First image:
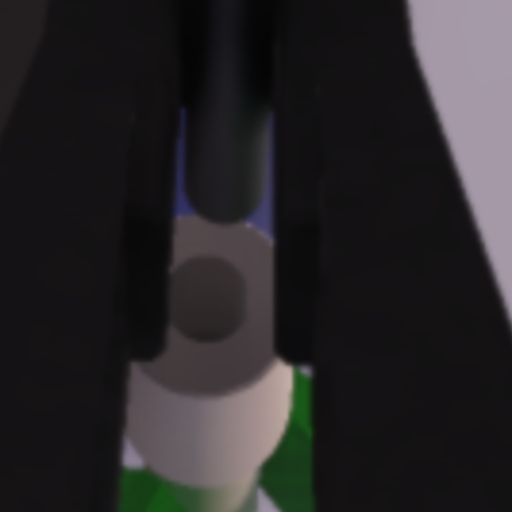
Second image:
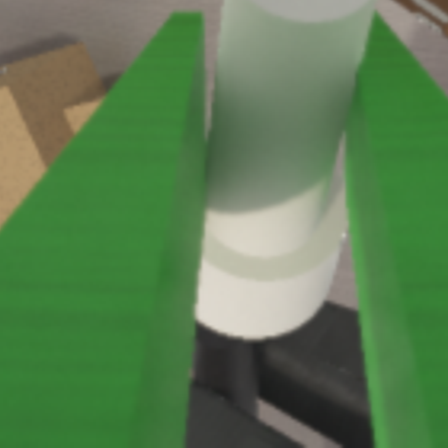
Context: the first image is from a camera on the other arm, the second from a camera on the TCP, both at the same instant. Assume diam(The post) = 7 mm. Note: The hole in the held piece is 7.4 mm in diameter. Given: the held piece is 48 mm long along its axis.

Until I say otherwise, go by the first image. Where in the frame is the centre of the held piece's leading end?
(206, 297)

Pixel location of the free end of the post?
(224, 181)

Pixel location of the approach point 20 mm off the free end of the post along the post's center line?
(221, 306)

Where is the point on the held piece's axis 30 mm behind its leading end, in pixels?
(201, 498)

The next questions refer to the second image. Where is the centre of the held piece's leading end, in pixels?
(250, 266)

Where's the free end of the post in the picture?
(220, 319)

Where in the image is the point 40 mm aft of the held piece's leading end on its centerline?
(294, 26)

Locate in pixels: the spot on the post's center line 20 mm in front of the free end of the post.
(213, 219)

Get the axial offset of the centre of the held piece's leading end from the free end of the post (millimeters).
12 mm

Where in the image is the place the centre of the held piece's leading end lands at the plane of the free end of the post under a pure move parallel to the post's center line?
(252, 324)

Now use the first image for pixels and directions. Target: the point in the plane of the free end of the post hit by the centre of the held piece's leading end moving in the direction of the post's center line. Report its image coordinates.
(207, 218)

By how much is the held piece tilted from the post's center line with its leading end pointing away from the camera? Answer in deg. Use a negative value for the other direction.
7

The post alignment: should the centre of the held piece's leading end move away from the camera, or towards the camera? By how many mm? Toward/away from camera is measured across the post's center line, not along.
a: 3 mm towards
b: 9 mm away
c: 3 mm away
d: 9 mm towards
c

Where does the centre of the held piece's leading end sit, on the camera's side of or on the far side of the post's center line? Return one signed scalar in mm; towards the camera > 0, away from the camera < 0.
3
